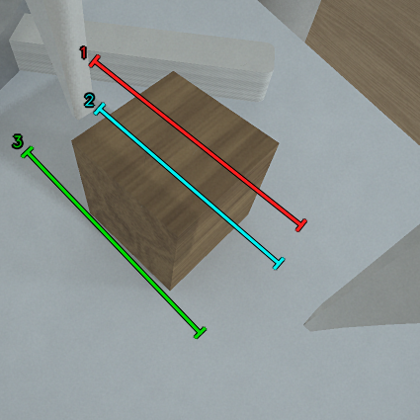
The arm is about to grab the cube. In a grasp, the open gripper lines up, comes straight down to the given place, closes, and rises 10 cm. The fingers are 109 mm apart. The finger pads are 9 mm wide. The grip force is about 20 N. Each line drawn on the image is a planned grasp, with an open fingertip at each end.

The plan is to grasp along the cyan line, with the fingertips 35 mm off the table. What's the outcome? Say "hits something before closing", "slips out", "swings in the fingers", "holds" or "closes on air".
holds
